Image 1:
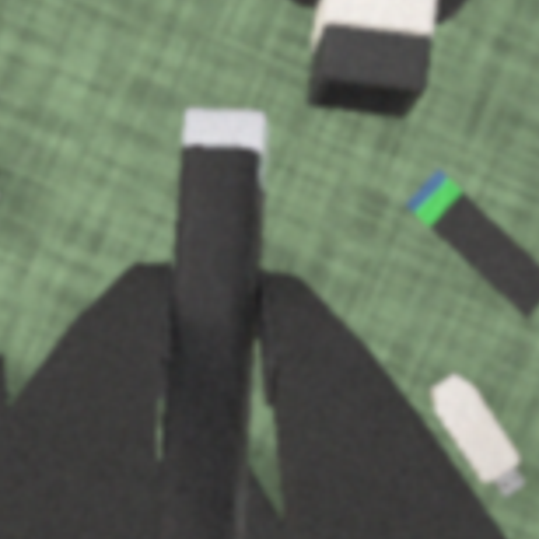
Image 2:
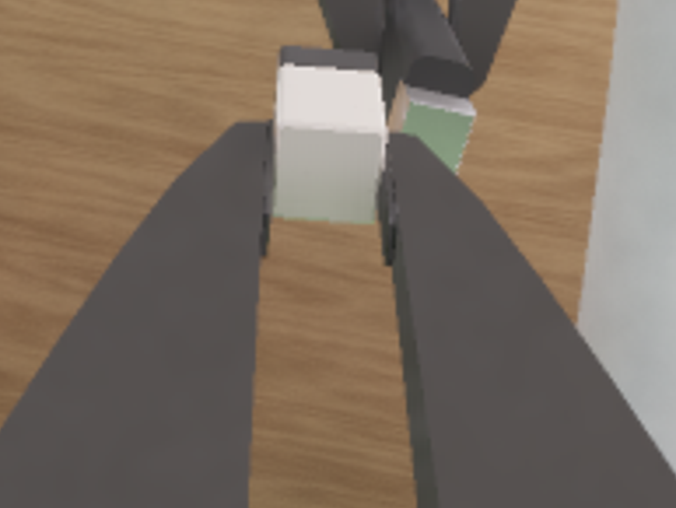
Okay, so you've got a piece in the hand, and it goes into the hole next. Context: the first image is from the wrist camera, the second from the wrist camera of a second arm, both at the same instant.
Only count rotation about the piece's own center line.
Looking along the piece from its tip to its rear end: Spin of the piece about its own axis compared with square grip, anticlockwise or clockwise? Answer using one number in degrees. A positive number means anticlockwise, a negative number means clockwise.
-10
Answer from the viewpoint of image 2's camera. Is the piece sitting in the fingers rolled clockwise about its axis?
yes
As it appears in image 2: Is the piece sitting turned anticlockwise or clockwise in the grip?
clockwise
